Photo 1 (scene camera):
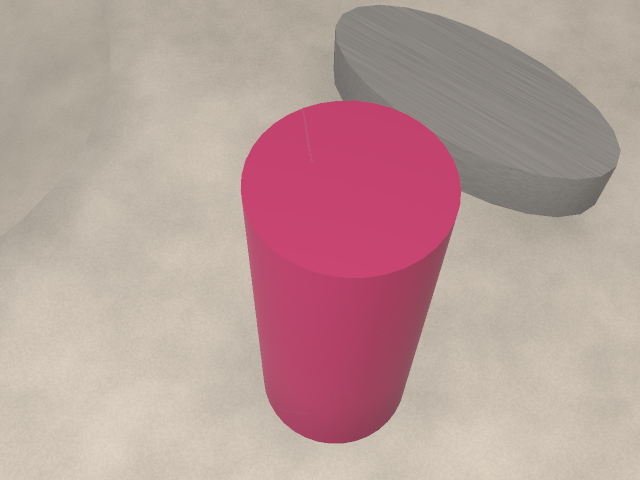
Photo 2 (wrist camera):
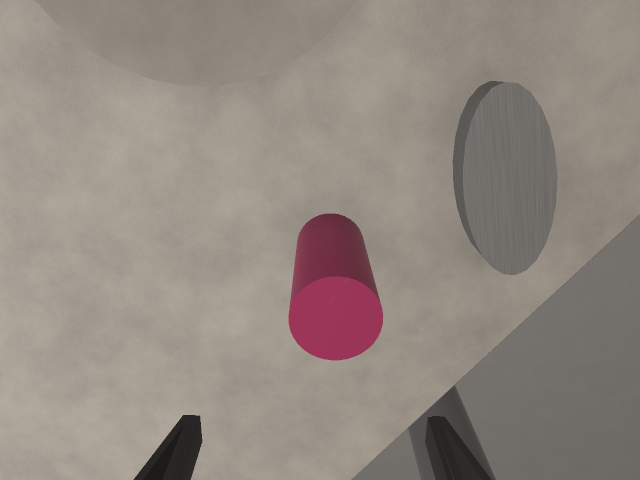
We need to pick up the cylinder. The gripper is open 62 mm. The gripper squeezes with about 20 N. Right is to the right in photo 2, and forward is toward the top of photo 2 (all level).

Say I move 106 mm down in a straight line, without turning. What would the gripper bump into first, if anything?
Nothing
